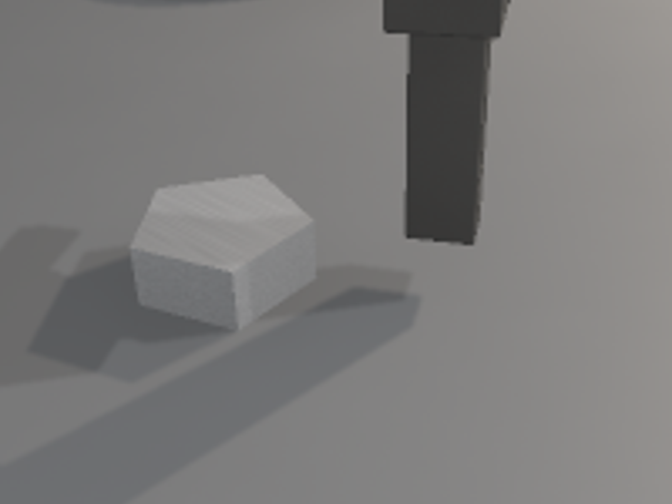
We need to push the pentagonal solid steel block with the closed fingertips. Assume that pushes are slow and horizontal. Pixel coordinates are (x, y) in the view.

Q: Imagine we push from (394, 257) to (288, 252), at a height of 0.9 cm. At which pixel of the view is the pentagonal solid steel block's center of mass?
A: (222, 247)

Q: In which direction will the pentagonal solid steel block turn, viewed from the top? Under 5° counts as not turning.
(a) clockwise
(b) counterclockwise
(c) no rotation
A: c
